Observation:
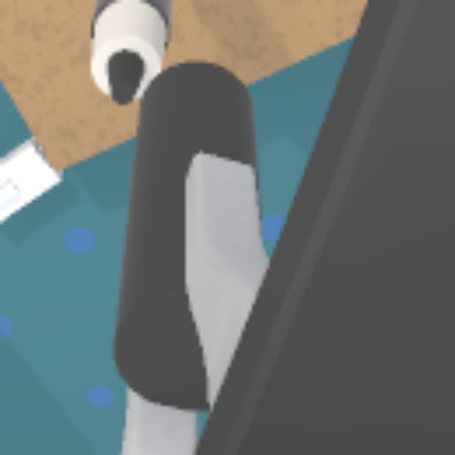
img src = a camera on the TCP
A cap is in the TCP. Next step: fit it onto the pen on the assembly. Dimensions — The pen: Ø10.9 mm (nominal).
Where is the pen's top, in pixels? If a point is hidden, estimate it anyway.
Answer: (122,93)
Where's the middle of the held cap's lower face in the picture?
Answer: (196,112)
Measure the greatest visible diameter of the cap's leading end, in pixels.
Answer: 114 px
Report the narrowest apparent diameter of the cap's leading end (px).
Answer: 101 px
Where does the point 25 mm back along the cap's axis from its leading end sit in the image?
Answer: (194,210)
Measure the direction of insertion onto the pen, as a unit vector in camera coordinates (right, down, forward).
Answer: [0.00, -0.32, 0.95]
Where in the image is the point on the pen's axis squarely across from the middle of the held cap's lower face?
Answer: (122,99)
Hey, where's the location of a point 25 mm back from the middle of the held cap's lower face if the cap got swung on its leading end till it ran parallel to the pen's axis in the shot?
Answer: (198,197)
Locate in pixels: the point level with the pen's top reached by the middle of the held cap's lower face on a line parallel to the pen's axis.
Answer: (196,106)
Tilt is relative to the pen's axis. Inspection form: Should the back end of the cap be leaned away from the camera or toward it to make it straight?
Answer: The back end should be leaned 4° toward the camera.
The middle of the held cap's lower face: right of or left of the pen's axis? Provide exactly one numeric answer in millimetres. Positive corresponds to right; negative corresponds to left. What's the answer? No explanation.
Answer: 9.9
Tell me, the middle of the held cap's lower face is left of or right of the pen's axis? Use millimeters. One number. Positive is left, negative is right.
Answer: -9.9
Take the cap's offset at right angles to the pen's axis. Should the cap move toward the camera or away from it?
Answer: toward
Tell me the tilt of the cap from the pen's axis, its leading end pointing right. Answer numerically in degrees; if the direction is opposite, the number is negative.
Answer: 1
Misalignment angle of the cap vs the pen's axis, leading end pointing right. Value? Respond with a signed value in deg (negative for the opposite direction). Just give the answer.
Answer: 1
